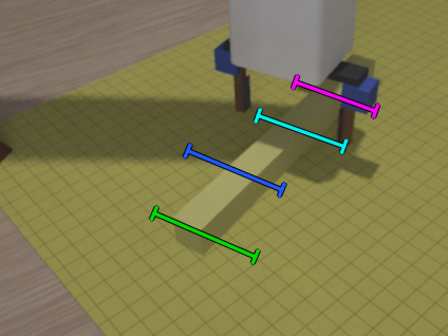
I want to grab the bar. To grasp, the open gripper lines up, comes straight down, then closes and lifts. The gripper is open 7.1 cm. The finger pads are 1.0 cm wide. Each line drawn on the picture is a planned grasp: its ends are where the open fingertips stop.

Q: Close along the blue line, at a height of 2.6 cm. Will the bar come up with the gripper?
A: No.
